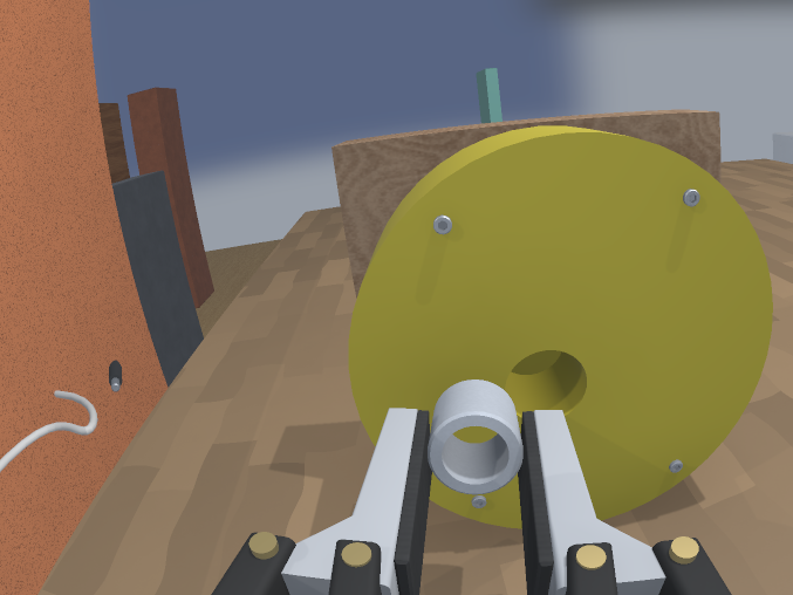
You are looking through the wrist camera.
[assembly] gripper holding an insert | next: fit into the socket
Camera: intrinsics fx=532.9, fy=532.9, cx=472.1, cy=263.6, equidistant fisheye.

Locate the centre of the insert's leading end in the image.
[474, 418]

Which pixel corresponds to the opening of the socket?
[546, 387]

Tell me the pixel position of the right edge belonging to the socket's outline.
[586, 376]

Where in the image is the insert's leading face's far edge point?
[484, 453]

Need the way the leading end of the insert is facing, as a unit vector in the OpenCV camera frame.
[0.00, -0.13, 0.99]

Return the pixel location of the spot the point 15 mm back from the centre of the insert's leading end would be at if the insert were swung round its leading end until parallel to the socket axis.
[480, 455]

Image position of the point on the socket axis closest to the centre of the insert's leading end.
[553, 405]

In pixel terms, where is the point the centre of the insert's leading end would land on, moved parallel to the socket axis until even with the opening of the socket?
[472, 399]

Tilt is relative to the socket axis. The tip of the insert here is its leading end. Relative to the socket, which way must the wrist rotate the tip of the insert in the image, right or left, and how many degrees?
Left, 1.5 degrees

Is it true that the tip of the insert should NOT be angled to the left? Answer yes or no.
no

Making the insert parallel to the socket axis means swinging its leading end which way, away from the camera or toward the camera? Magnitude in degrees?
Toward, 10.4 degrees

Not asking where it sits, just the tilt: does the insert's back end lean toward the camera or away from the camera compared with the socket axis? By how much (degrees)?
Toward, 10.4 degrees

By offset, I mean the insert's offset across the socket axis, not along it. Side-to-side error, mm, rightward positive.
-19 mm

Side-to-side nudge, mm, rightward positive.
19 mm
